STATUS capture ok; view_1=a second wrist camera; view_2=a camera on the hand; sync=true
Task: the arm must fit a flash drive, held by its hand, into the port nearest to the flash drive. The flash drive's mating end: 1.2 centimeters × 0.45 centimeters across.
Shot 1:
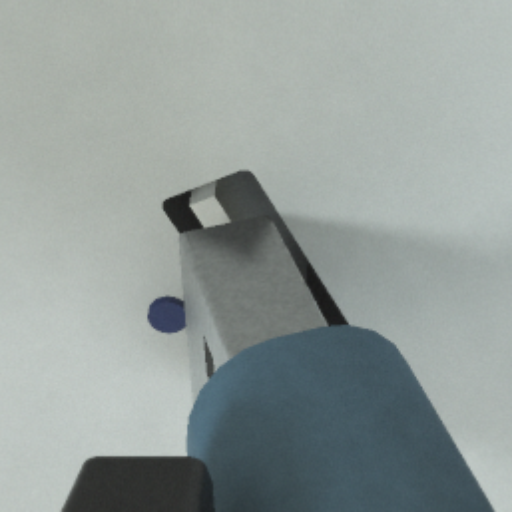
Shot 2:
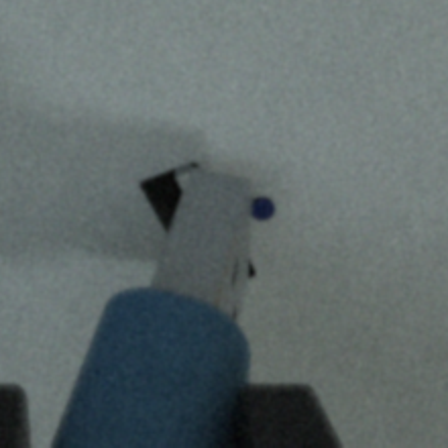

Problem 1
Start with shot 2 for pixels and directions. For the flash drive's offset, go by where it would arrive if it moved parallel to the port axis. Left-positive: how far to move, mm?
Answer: 1.7 mm
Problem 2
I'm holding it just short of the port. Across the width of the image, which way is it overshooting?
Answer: To the right.
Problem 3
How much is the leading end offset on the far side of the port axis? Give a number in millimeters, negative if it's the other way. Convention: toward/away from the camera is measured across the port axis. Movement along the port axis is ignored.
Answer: -1.6
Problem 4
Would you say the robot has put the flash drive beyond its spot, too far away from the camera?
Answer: No
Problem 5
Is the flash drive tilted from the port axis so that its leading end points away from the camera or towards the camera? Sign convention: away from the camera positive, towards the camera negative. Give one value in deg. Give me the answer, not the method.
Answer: -8
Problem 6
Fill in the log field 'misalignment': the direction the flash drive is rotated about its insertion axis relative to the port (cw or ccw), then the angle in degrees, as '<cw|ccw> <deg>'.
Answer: cw 25
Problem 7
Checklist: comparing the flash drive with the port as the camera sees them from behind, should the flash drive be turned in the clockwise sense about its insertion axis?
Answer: No
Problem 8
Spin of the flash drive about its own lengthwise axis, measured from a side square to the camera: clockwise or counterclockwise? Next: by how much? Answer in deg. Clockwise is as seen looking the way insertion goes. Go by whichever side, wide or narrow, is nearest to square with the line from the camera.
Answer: Counterclockwise, 10°
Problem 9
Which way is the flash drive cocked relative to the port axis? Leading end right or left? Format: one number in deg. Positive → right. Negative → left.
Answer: 20
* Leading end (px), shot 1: [232, 333]
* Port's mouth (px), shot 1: [263, 277]
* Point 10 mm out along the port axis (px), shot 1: [250, 447]
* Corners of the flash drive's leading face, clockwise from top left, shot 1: [176, 230], [270, 211], [285, 429], [196, 452]
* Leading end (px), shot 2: [220, 226]
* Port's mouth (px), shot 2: [199, 229]
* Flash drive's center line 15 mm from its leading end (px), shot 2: [166, 409]
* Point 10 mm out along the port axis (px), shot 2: [211, 329]
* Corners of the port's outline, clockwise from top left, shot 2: [137, 182], [195, 160], [258, 275], [202, 294]
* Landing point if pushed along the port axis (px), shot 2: [218, 211]
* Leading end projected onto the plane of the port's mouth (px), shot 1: [235, 305]
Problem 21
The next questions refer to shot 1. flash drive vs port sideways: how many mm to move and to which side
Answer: 1.2 mm, right
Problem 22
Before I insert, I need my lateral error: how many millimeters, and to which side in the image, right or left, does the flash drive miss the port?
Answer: 1.2 mm, left
